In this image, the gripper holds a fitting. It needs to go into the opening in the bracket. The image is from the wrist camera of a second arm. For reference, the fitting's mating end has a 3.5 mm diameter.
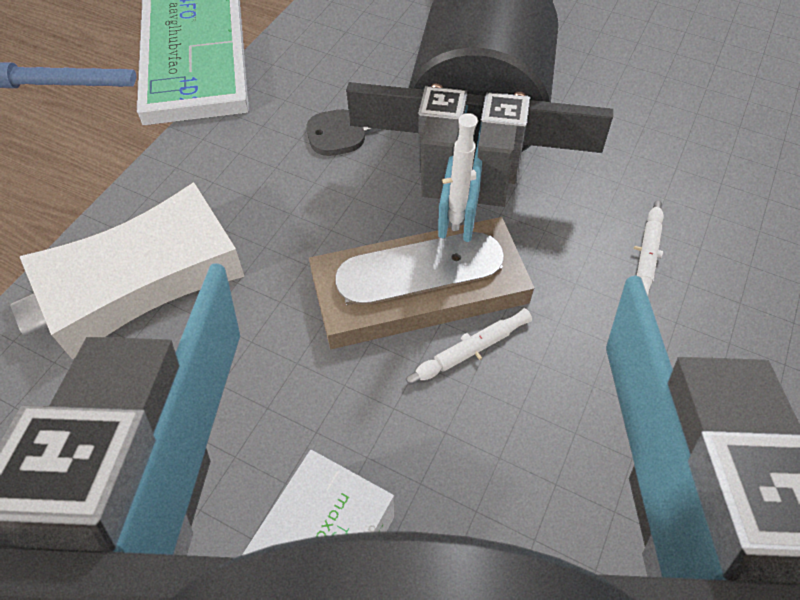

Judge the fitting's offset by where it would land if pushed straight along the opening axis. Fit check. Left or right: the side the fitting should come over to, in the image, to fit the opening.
Right
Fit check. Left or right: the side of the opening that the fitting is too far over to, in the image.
Left
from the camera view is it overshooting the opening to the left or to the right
to the left
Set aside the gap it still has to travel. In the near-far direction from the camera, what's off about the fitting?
It's too far from the camera.
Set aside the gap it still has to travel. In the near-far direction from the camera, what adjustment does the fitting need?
Move it nearer the camera.
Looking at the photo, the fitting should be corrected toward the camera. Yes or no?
Yes
